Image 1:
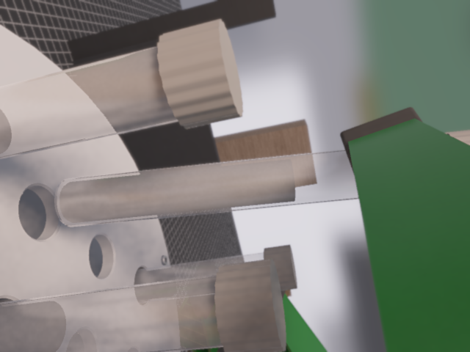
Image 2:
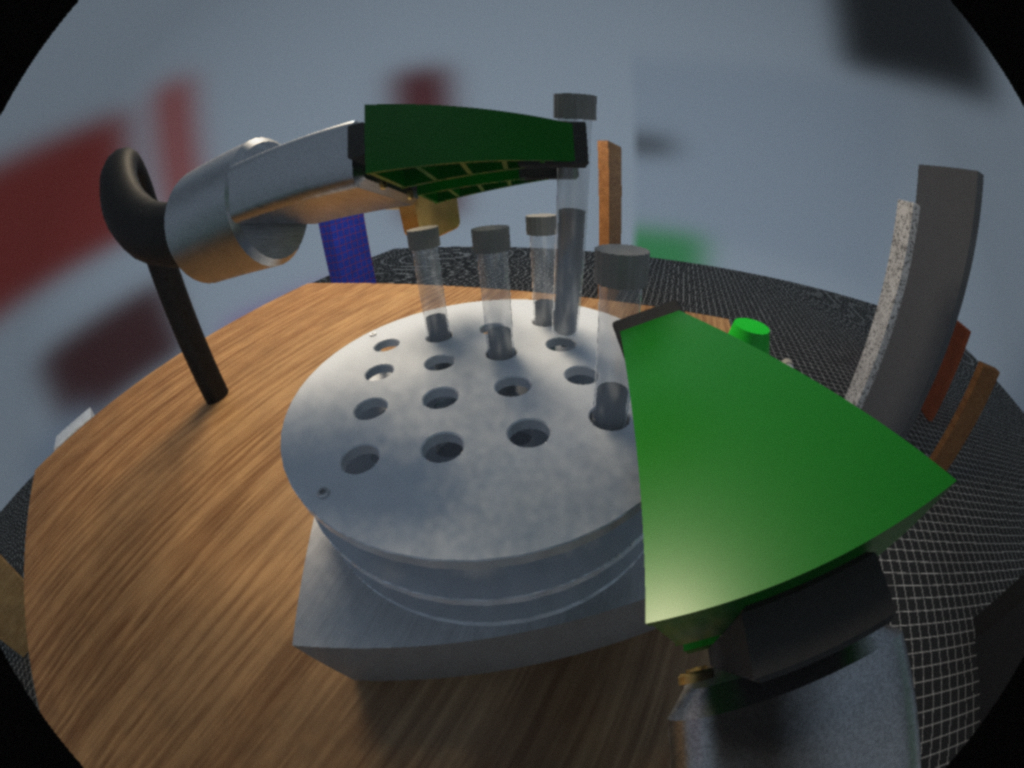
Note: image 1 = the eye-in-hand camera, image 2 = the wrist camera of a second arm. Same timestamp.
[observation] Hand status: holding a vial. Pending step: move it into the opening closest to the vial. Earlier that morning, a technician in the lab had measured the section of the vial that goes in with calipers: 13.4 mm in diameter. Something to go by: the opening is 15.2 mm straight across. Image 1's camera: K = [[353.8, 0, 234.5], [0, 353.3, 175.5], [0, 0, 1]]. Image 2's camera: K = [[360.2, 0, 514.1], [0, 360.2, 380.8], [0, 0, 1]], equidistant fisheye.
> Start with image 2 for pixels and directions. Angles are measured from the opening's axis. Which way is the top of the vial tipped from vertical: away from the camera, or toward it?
toward
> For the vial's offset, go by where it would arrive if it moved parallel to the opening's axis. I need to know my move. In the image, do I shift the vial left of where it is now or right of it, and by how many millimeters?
Left of it, 2 mm
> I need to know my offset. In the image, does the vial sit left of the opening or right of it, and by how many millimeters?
Right of it, 2 mm
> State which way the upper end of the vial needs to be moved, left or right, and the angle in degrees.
Left, 3 degrees
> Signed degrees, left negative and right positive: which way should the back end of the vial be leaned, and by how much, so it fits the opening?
-3°
